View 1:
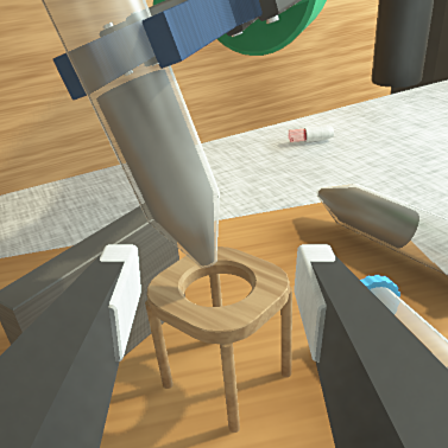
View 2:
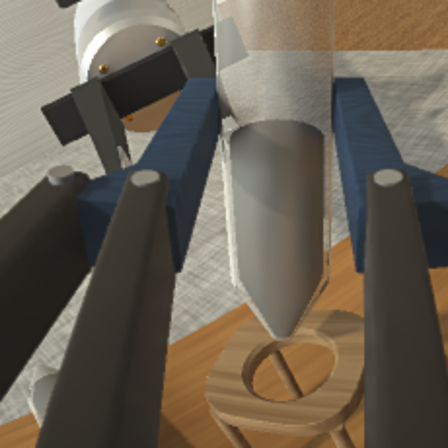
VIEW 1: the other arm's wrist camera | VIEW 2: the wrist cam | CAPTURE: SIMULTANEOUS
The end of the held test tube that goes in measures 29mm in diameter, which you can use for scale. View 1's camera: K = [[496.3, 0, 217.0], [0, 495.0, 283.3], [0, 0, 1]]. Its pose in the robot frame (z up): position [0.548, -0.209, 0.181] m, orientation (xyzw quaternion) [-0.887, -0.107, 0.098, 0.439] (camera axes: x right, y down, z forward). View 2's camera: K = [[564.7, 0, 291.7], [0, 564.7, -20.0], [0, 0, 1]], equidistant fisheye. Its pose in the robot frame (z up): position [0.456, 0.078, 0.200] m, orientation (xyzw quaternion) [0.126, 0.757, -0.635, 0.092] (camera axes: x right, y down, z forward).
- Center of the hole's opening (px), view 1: (217, 282)
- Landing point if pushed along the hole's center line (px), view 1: (210, 286)
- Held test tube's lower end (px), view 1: (208, 263)
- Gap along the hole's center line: 11.7 mm
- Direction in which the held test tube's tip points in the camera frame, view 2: [0.01, 0.98, 0.17]
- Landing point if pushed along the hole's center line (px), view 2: (293, 355)
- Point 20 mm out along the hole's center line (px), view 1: (212, 241)
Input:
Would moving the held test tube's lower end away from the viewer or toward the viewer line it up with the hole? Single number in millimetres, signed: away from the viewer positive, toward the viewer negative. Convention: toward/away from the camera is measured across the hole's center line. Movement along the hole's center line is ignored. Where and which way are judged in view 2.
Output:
-2.8
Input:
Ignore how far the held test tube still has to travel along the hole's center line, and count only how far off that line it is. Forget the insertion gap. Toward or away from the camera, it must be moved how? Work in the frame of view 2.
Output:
Toward the camera
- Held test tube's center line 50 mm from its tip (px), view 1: (157, 145)
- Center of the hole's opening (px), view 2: (289, 363)
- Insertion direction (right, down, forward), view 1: [0.08, 0.80, 0.60]
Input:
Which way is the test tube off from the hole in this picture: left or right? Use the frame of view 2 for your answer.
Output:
right
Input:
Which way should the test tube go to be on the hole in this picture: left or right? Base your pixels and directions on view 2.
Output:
left
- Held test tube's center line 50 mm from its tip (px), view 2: (278, 208)
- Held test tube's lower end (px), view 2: (282, 333)
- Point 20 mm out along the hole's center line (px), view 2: (269, 325)
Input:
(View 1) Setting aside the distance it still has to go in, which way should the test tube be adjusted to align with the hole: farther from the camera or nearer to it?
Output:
Farther
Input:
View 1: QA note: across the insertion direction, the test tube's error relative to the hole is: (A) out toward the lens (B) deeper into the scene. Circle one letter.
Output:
A
